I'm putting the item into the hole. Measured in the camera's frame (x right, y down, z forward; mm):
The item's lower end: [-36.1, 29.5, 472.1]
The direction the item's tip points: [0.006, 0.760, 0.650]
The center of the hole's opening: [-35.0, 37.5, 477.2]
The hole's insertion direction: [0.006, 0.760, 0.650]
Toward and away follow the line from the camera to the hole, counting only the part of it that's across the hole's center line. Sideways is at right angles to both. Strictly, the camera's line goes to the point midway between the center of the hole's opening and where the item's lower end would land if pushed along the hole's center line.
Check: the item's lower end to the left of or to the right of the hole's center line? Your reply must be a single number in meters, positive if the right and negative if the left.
-0.0009
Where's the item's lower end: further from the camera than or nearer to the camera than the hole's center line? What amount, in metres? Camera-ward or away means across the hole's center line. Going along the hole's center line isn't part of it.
Further, 0.0015 m
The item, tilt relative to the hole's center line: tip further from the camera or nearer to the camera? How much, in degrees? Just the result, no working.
0.0°
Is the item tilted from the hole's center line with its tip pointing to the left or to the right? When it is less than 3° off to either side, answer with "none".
none
